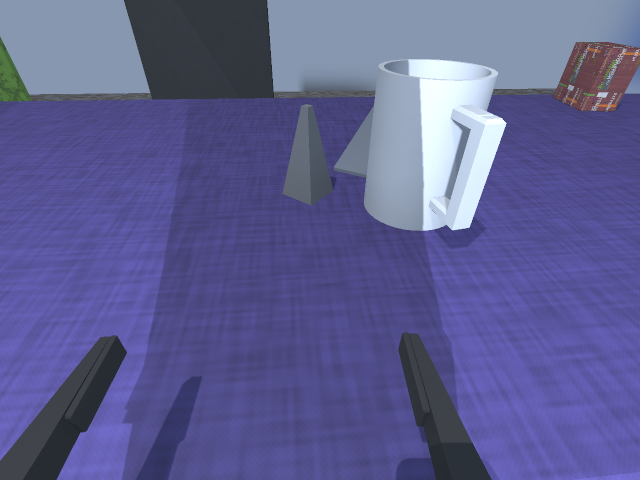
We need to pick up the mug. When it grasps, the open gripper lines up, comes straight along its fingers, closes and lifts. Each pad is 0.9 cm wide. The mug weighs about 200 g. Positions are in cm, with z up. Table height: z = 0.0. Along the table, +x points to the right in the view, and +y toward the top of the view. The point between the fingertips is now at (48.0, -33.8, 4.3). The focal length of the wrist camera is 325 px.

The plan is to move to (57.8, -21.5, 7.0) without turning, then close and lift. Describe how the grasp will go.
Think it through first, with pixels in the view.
Open fingertips: (380, 131) and (534, 131)
Their height above the table: 7.0 cm
Way in: clear.
The fingers overlap it by 2.8 cm from their tips.
Width at the pads: 1.2 cm
Once gripped, the pads press on it about 5° from head-on.
Weight: about 200 g
Center of mass: (423, 156)
The pads can hold that.
Answer: It's held firmly, and lifts cleanly.

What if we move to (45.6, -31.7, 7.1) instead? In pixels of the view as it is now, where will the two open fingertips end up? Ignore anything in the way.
(44, 232) and (326, 231)

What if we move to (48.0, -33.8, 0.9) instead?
(154, 396) and (386, 392)
